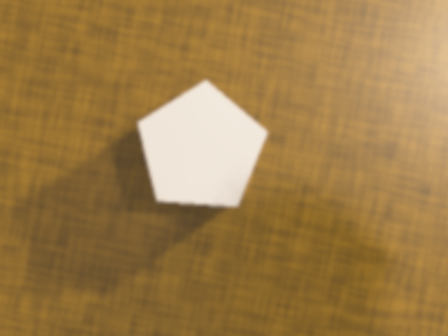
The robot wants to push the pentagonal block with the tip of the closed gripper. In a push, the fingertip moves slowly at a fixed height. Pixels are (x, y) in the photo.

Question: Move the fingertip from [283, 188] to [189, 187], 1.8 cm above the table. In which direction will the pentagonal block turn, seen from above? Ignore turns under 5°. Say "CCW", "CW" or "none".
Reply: CW

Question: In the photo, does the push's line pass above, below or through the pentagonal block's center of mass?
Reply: Below it
